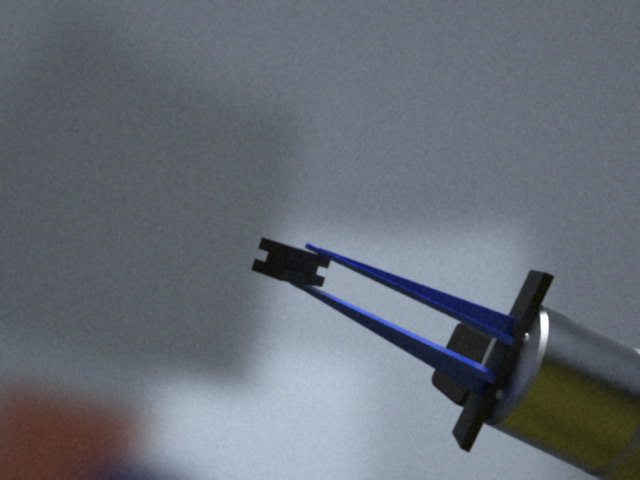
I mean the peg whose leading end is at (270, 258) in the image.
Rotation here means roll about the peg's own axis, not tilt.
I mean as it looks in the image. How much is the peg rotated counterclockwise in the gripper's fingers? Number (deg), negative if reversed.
7.5
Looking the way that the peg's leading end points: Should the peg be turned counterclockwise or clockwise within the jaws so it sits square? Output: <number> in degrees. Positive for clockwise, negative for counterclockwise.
-7.5
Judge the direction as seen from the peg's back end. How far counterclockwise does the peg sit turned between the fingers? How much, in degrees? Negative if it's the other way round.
-7.5
